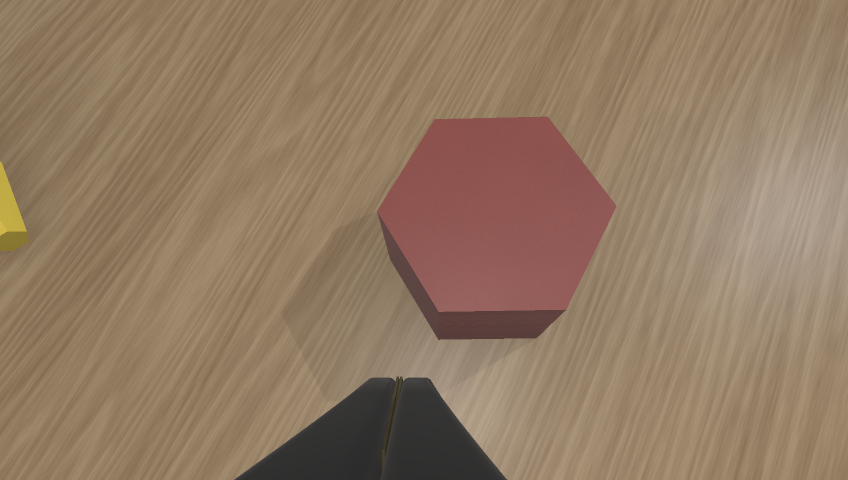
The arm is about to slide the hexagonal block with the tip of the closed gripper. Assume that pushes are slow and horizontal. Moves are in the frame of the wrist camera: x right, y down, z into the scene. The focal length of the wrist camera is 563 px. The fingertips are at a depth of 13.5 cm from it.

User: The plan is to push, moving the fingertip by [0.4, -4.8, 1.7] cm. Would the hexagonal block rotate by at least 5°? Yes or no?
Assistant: Yes

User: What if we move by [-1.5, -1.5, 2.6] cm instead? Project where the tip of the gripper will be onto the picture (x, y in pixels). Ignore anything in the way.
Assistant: [350, 319]
